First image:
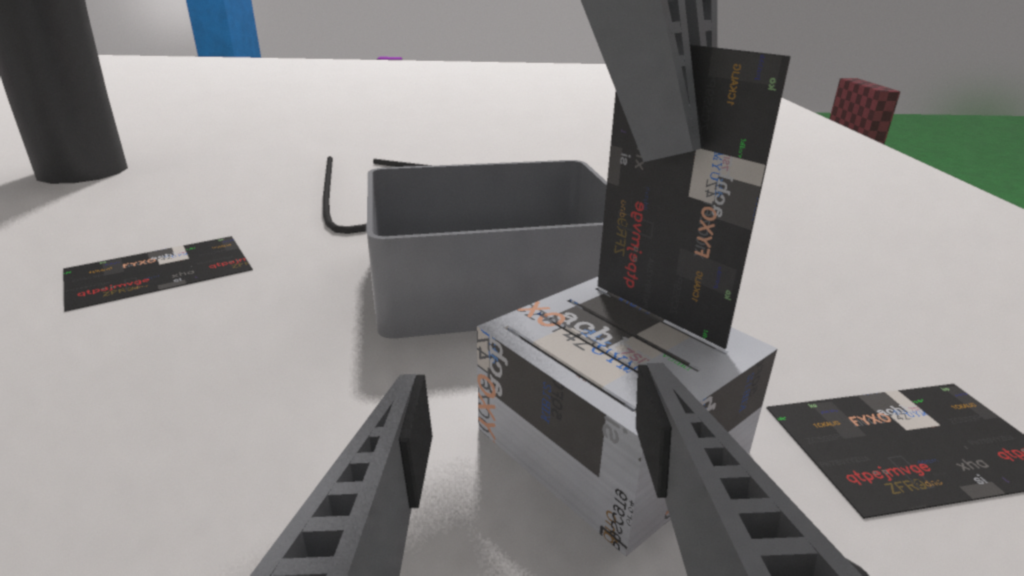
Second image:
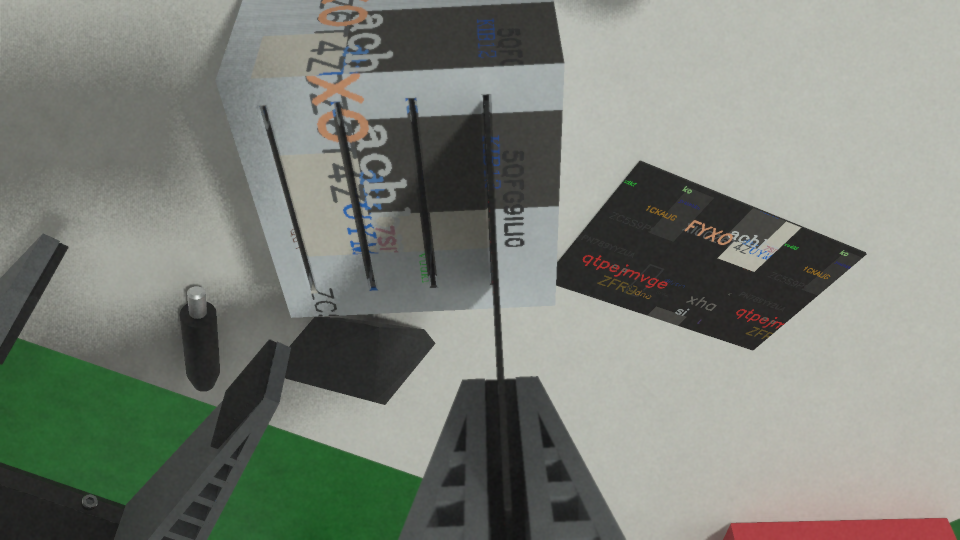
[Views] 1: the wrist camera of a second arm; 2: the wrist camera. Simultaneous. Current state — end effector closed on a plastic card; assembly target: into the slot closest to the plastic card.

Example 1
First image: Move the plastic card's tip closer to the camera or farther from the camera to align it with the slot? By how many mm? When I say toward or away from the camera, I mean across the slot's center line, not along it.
Closer, 0.1 mm
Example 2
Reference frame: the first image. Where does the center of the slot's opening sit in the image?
[655, 317]
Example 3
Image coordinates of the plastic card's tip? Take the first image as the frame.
[656, 315]
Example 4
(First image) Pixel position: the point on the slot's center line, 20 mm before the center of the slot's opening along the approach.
[663, 265]
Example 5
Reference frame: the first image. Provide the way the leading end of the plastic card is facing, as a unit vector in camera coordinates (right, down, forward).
[-0.02, 0.88, 0.47]
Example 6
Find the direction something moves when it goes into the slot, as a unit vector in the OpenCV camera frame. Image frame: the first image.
[-0.02, 0.88, 0.47]
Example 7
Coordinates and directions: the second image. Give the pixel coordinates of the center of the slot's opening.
[490, 200]
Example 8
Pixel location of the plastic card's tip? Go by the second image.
[490, 203]
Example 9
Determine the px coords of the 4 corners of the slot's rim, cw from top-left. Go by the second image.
[482, 101], [489, 100], [496, 280], [491, 280]
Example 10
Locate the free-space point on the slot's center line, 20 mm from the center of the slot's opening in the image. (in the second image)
[493, 266]
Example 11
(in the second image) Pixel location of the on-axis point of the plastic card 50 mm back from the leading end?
[500, 393]
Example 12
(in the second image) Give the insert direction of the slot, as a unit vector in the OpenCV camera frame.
[-0.03, -0.72, 0.69]
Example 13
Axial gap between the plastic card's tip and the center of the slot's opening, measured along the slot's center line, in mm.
1.0 mm
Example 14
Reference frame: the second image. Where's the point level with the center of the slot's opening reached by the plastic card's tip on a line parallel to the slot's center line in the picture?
[490, 200]
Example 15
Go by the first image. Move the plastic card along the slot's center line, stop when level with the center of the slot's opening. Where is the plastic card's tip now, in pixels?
[655, 317]
